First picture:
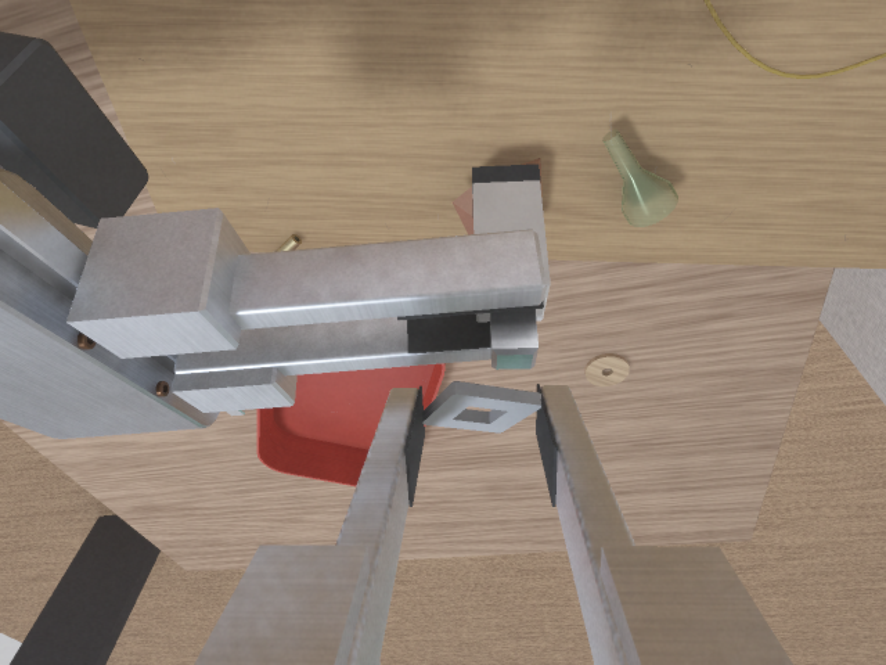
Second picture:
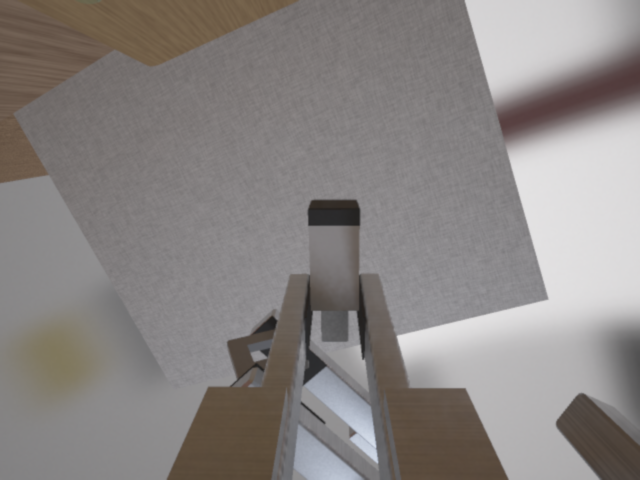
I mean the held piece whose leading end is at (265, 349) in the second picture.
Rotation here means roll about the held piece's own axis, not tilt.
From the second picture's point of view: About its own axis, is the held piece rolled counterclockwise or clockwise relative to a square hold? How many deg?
25° counterclockwise
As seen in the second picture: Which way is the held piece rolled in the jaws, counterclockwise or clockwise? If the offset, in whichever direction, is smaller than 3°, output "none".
counterclockwise
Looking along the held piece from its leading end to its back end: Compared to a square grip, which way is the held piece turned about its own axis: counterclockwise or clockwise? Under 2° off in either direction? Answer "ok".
counterclockwise
